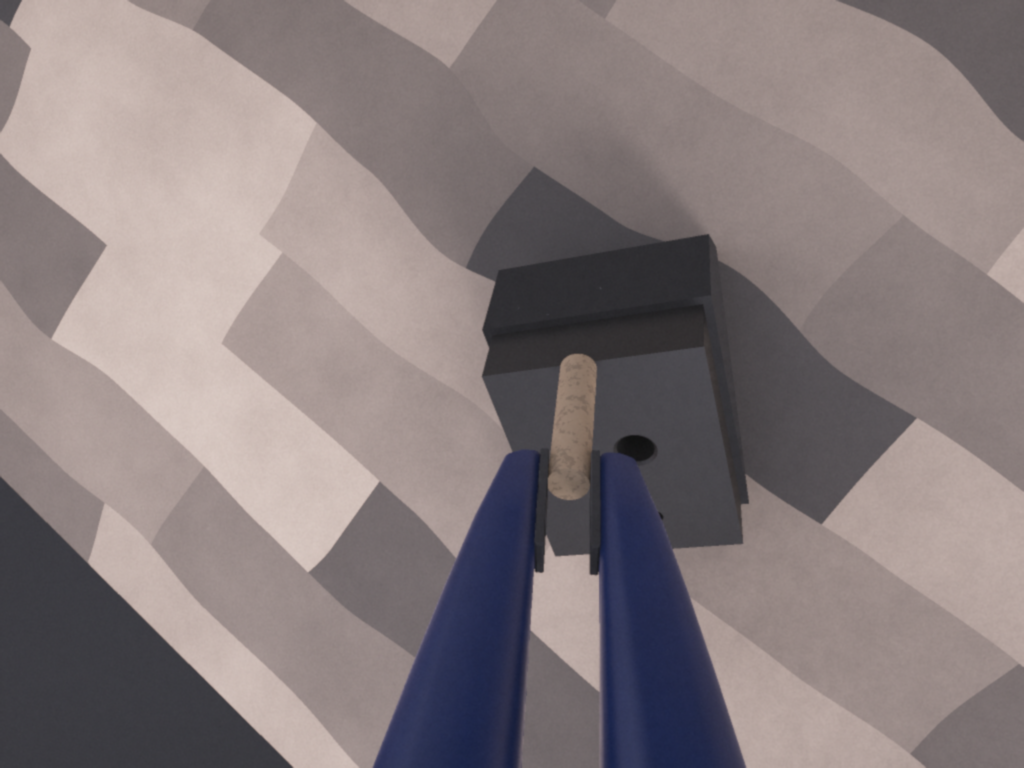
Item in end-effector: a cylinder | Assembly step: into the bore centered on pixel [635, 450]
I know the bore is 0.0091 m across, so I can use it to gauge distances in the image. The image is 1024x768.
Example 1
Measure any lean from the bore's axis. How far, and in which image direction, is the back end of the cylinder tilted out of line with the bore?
2.0° to the right
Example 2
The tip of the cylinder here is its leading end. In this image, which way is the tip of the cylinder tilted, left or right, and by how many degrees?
Left, 2.0 degrees
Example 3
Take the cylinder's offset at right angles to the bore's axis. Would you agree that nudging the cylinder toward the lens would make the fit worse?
Yes
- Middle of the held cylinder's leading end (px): (578, 368)
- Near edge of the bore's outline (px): (637, 437)
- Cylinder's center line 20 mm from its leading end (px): (573, 426)
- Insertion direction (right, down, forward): [0.15, -0.66, 0.74]
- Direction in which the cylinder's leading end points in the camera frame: [0.12, -0.60, 0.79]
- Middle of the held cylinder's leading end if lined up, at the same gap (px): (635, 456)
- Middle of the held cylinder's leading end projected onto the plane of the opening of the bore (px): (579, 363)
